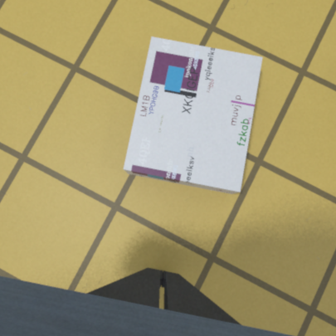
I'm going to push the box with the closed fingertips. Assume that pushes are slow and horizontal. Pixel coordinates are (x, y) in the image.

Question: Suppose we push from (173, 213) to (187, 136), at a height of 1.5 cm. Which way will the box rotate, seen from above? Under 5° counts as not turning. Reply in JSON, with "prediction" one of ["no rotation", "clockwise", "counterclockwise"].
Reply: {"prediction": "no rotation"}
